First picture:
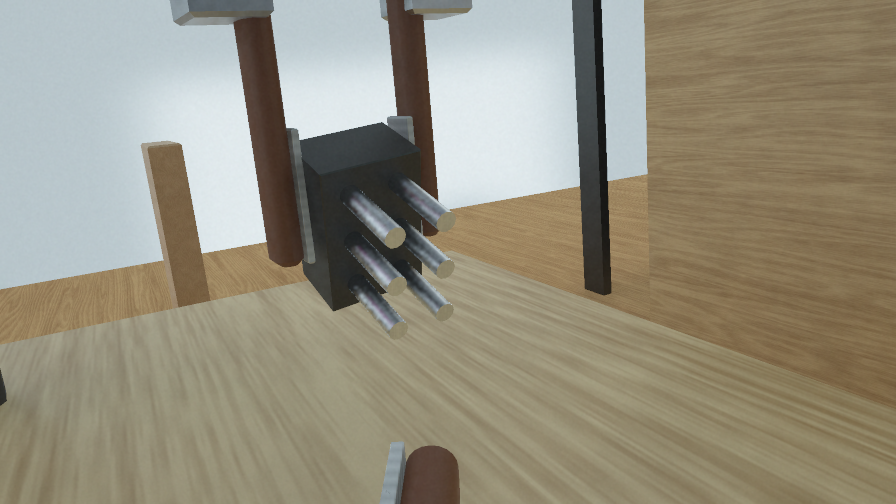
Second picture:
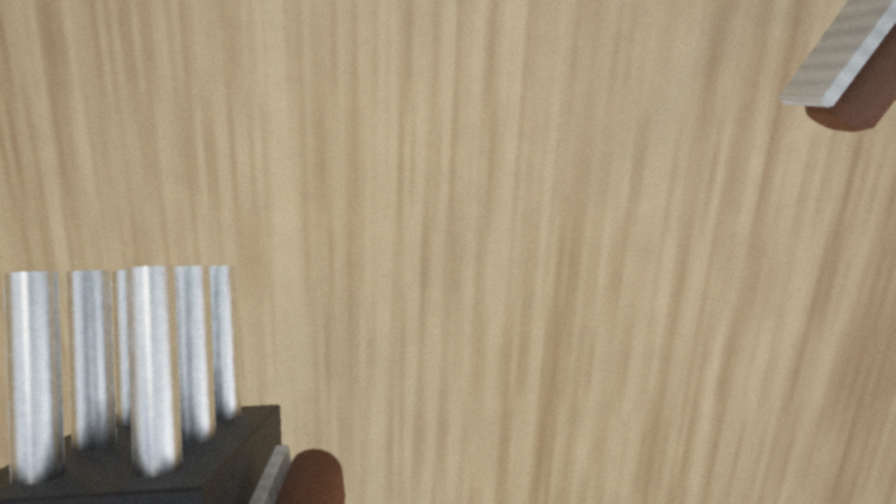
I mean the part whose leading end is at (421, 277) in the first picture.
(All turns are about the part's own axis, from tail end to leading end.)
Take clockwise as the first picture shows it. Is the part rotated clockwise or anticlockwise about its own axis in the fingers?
anticlockwise

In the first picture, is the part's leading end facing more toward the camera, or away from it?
toward

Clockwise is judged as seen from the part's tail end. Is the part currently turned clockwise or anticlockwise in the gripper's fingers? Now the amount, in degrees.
clockwise, 6°
